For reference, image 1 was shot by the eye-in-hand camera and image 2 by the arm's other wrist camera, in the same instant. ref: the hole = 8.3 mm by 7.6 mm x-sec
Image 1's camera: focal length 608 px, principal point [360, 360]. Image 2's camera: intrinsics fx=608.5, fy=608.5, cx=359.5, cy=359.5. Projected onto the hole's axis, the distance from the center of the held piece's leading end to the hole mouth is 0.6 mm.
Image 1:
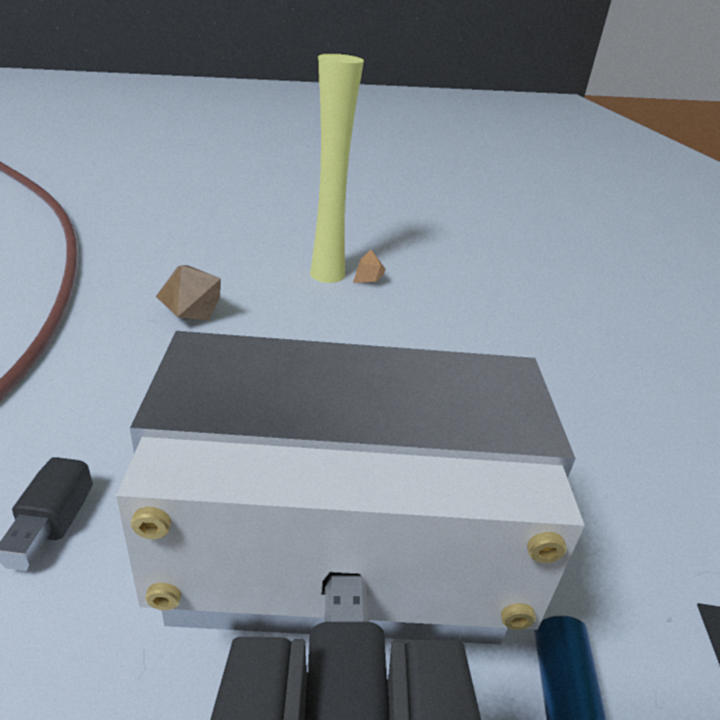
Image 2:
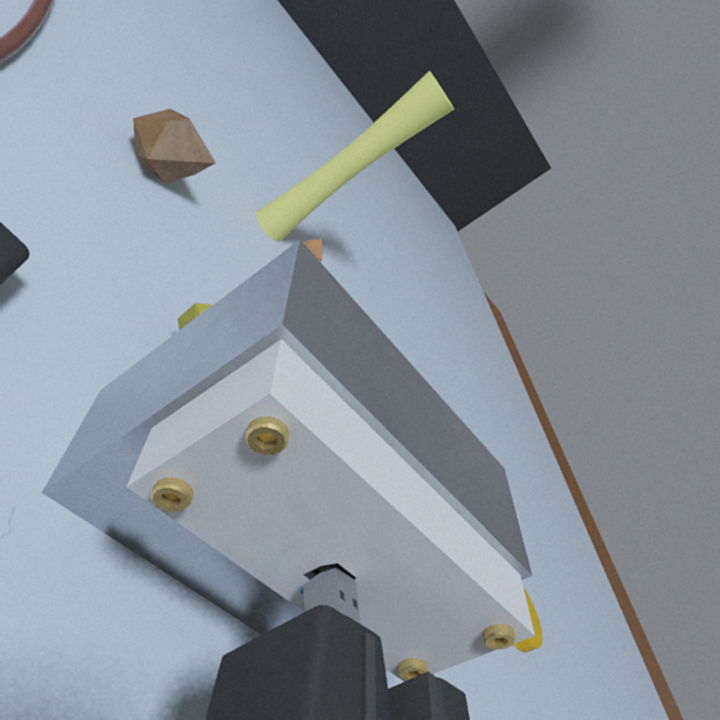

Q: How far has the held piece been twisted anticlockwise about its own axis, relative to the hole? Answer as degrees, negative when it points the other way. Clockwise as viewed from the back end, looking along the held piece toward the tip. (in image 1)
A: 4
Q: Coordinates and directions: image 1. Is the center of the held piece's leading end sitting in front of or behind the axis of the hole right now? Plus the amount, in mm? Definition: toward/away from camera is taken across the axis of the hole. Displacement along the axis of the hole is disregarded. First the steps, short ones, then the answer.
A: Image 1: tip at [346, 588], hole at [343, 584]
Image 2: tip at [331, 583], hole at [331, 577]
Let g be the gap along the axis, d the offset away from image 1's camera, and s the offset to the right in image 1
s ≈ 0.6 mm
In image 1 it looks 0.8 mm out along the axis: 0.82 g + 0.57 d = 0.8
In image 2 it looks 0.1 mm across the axis (right is positive): -0.72 d + 0.7 s = 0.1
Solving: g = 0.7 mm, d = 0.4 mm
Final answer: behind, 0.4 mm
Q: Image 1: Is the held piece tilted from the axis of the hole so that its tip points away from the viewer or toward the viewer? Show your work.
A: If it were straight, the held piece would be seen about 56° from end-on
It's seen about 49° from end-on
Its back end leans 56 - 49 = 7° toward the viewer, so its tip points away from the viewer
Final answer: away
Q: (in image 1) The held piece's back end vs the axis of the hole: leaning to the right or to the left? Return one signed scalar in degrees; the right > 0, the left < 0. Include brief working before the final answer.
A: Tip at [346, 588]
20 mm back along its center line: [346, 687]
If it were straight, that would be at [343, 696]
The difference has a component of 3.2 px to the right
At about 6.09 px/mm, that's 3.2 / 6.09 = 0.5 mm
Its back end leans asin(0.5 / 20) = 1° that way, so its tip points to the left
Final answer: 1
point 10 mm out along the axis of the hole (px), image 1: [341, 633]
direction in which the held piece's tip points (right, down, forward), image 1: [-0.02, -0.48, 0.88]
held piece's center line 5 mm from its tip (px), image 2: [333, 605]
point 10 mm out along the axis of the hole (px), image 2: [329, 626]
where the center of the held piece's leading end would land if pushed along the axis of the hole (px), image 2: [332, 580]
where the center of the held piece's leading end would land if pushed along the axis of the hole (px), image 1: [346, 586]
